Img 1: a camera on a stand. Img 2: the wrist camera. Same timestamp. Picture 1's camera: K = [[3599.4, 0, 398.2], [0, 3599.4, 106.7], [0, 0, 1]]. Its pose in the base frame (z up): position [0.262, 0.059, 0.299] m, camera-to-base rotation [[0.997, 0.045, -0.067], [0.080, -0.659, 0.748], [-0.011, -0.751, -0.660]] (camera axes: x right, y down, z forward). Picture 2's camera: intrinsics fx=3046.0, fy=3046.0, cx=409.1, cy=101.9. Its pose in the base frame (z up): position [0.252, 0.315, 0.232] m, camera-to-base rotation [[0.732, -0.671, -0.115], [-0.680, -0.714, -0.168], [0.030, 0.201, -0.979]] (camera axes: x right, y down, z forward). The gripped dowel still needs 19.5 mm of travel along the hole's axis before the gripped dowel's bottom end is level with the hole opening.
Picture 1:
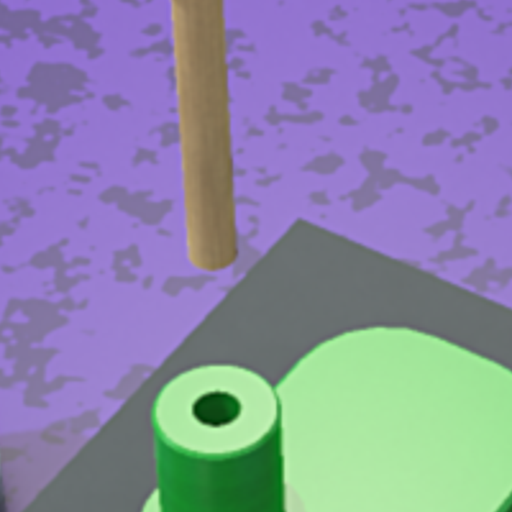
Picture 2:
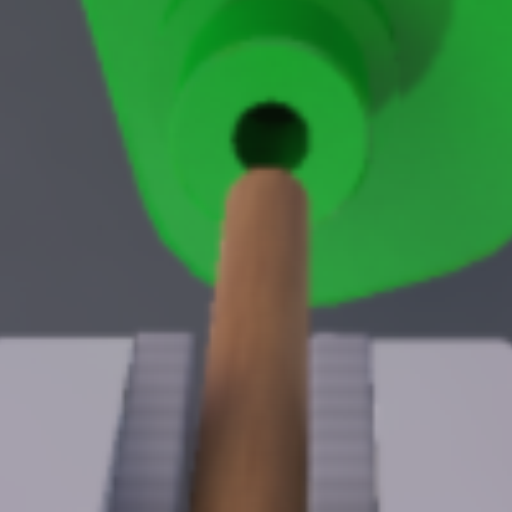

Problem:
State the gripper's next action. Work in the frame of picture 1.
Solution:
Shift the gripped dowel 1 mm to the left. Then guide it straight in.

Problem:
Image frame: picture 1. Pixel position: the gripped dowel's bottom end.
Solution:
[212, 253]

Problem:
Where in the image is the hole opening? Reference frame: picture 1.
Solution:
[216, 408]

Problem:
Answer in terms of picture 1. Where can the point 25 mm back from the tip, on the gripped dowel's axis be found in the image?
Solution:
[199, 39]

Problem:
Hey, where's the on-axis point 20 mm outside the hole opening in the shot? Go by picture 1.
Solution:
[206, 252]

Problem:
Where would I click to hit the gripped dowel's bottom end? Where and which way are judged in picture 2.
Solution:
[268, 209]

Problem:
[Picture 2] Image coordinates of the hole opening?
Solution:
[271, 139]

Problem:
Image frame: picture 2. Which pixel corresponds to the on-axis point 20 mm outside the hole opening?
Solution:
[265, 221]

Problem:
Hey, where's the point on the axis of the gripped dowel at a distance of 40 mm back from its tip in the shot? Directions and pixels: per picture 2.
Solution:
[252, 449]

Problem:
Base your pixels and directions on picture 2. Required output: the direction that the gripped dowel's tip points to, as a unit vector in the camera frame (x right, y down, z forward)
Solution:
[-0.03, -0.20, 0.98]

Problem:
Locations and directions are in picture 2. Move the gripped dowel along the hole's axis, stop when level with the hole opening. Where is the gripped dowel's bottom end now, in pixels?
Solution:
[273, 130]

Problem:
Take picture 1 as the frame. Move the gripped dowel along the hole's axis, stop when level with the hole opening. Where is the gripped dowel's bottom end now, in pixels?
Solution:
[222, 406]
